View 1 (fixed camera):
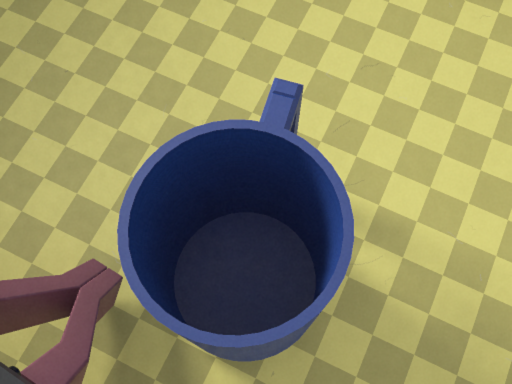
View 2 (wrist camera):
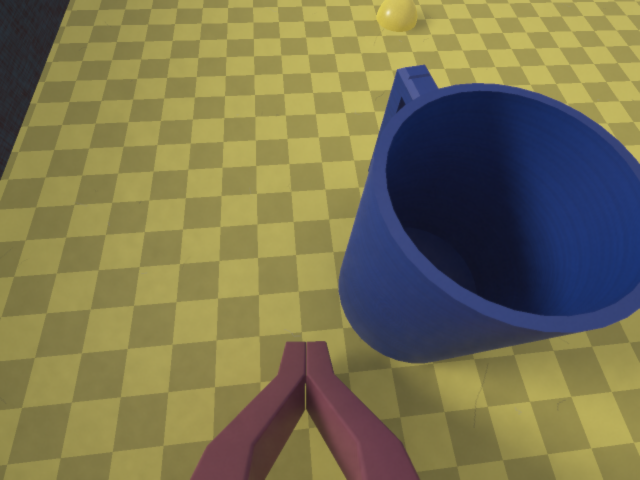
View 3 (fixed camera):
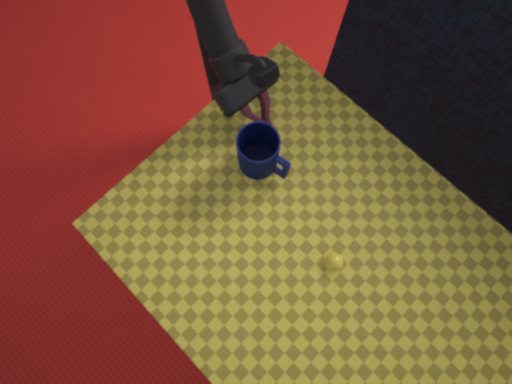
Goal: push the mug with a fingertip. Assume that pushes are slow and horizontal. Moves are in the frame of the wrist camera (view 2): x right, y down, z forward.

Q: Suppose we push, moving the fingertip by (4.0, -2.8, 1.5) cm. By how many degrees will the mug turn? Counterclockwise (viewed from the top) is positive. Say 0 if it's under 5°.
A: 0

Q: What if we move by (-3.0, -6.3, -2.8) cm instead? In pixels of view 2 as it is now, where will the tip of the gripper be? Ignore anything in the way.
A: (217, 213)

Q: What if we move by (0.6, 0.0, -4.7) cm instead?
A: (318, 416)
